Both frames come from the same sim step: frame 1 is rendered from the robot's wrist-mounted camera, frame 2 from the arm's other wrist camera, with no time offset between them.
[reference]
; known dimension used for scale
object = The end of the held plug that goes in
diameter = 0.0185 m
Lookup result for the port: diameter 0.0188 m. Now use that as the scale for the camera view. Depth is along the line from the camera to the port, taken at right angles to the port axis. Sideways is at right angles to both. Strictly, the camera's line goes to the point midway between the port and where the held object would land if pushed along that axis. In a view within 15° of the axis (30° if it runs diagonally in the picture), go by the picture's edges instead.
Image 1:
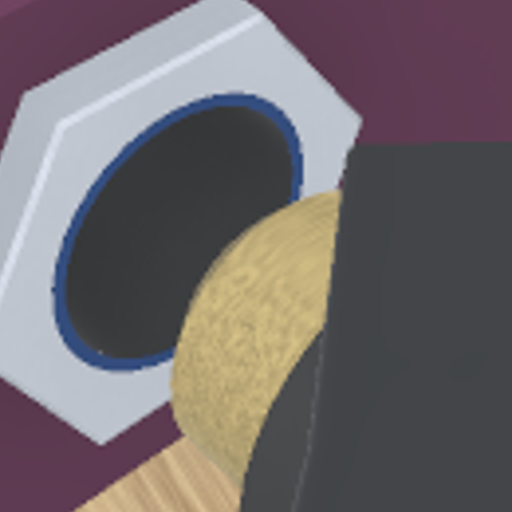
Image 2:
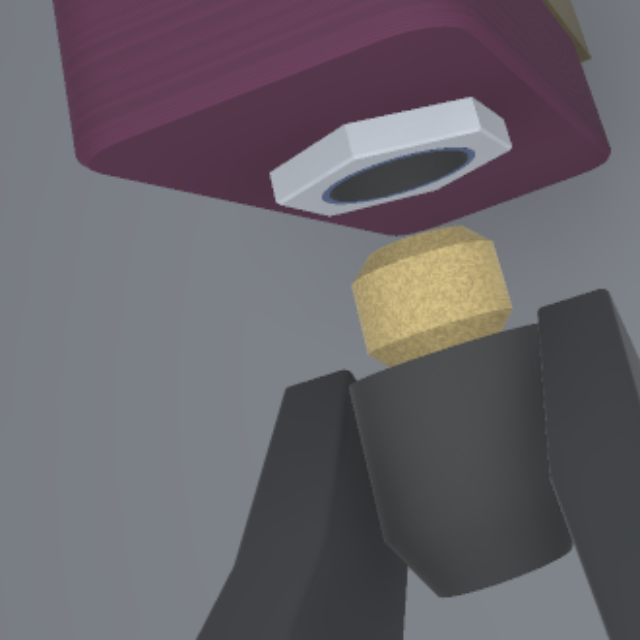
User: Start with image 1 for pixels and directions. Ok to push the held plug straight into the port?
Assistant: Yes. It's lined up and straight, so slide it straight in.
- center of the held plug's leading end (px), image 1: (262, 299)
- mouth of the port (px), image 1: (183, 232)
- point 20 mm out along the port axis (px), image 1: (370, 391)
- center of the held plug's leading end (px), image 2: (417, 243)
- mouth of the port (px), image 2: (399, 176)
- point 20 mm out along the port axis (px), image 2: (441, 331)
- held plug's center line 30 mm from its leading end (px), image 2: (484, 494)
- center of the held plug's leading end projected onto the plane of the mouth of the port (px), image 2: (399, 176)
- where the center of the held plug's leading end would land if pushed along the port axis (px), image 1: (183, 232)
